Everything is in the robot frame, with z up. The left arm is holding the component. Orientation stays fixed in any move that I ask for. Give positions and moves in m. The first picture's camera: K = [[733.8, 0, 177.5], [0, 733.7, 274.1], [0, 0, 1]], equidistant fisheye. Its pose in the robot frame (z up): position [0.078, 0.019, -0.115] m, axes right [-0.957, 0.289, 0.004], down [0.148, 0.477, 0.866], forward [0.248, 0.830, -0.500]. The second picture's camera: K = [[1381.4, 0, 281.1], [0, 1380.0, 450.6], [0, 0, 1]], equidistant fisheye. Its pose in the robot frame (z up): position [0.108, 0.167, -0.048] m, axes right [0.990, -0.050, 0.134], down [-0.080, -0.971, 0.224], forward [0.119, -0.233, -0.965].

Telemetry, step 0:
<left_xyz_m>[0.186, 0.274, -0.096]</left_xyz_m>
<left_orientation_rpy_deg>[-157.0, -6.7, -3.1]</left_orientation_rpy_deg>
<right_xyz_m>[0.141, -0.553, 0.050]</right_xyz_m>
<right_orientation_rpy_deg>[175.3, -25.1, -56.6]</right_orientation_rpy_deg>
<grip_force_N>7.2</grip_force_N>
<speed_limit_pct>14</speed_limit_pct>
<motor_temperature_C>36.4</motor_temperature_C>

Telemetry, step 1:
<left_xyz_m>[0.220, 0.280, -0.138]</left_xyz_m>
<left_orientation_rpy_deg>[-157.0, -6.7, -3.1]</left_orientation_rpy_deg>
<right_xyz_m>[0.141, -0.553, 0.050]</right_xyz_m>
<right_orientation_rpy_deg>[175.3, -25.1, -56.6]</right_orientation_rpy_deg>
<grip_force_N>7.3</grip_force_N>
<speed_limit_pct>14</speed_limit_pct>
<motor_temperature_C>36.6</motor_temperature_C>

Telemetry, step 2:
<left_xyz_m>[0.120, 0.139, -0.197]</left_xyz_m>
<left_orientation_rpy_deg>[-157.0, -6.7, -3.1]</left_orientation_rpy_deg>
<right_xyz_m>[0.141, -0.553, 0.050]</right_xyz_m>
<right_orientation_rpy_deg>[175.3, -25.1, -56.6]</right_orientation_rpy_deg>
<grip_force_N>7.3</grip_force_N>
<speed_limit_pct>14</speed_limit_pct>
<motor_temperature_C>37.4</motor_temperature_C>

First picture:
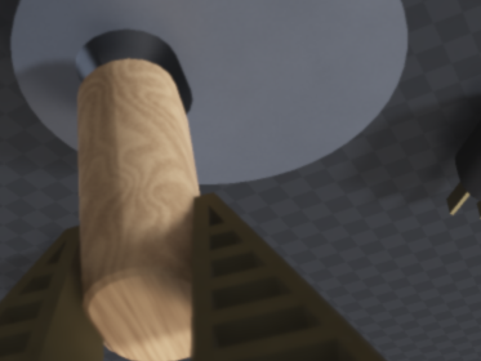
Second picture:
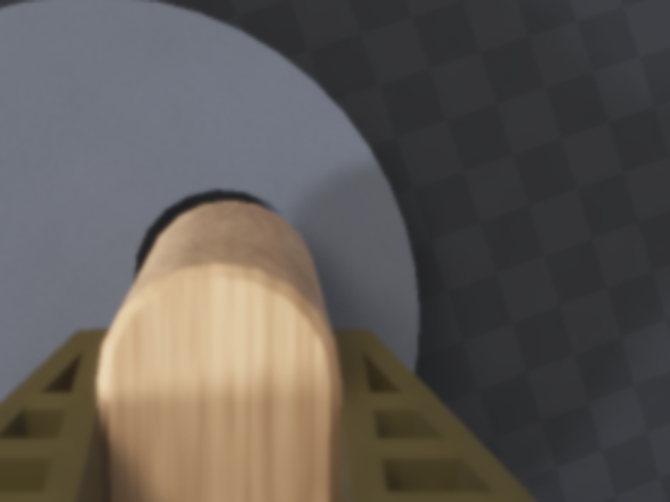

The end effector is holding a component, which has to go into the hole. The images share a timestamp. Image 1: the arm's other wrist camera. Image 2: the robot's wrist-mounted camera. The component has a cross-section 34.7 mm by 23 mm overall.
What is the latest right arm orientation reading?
[175.3, -25.1, -56.6]
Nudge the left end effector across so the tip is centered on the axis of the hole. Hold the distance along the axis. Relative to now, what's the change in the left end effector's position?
[0.000, 0.000, 0.000]
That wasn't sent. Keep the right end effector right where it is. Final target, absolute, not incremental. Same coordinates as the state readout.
[0.141, -0.553, 0.050]
